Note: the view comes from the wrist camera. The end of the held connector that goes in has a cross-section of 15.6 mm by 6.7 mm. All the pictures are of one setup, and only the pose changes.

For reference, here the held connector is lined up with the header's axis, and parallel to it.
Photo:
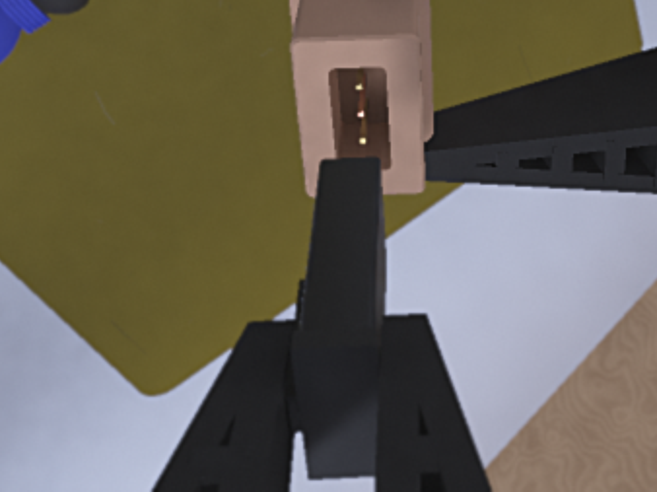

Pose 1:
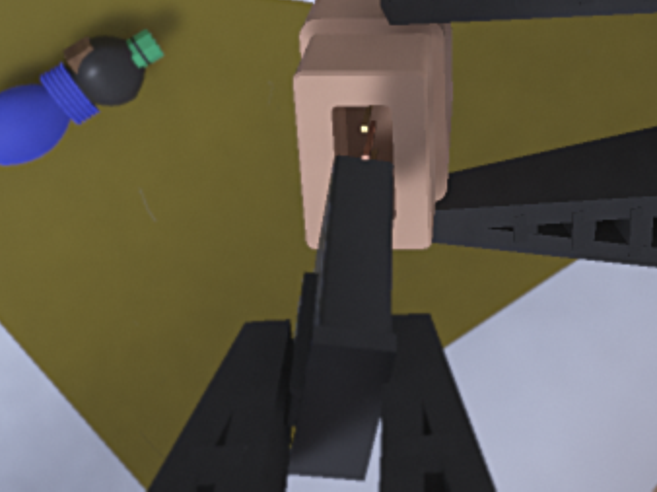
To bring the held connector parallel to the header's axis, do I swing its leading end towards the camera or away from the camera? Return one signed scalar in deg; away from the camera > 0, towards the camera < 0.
6
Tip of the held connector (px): [354, 211]

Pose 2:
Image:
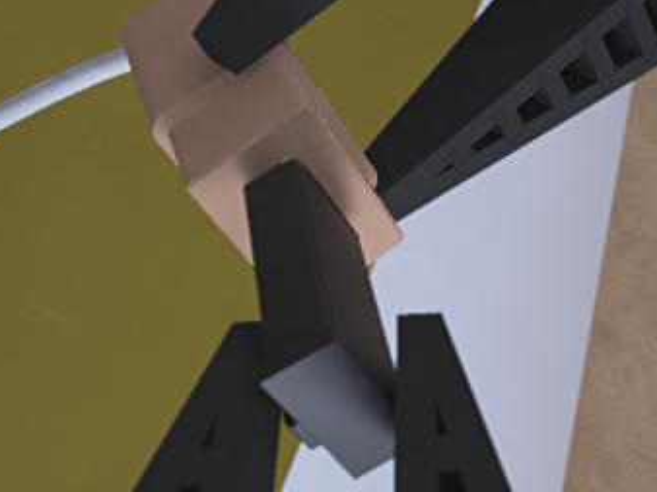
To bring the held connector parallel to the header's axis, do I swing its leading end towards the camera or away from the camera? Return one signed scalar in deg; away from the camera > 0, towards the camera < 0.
1
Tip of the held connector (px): [303, 214]

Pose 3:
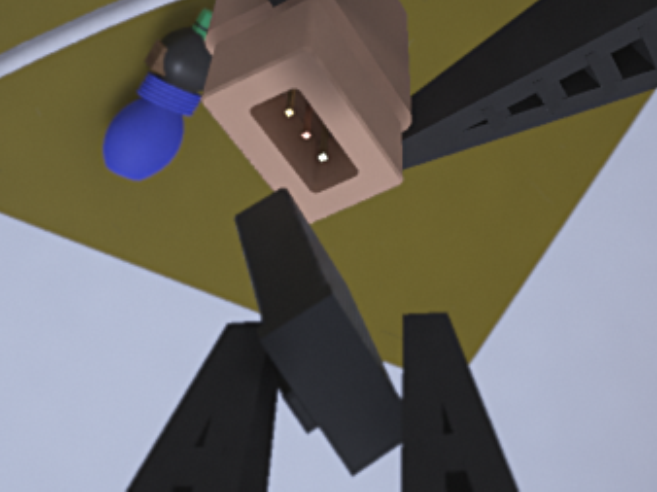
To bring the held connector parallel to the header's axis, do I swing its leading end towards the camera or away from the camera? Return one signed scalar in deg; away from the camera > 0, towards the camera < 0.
-20
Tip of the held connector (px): [292, 253]

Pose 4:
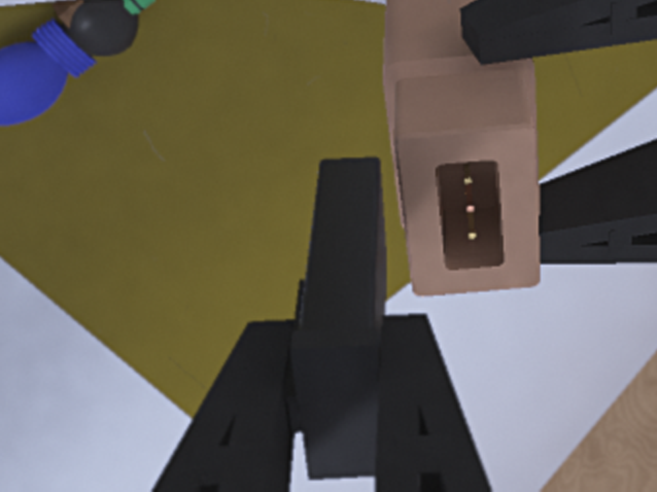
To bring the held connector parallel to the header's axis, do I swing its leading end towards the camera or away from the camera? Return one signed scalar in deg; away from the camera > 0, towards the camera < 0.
0
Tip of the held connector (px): [354, 211]

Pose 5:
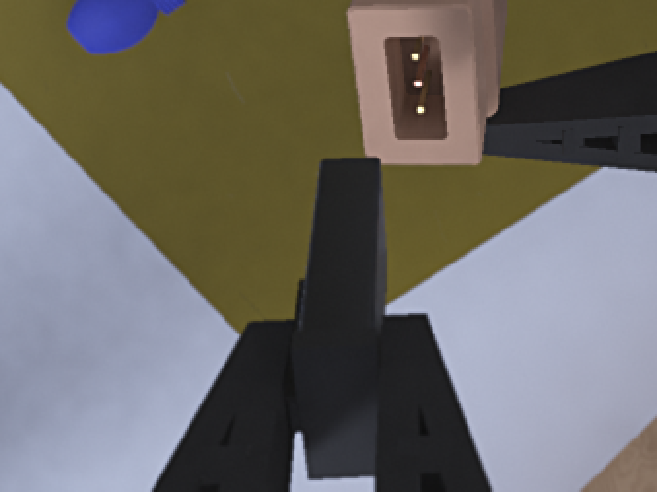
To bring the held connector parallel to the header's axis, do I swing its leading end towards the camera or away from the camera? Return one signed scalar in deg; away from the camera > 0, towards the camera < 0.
-2
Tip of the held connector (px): [354, 211]
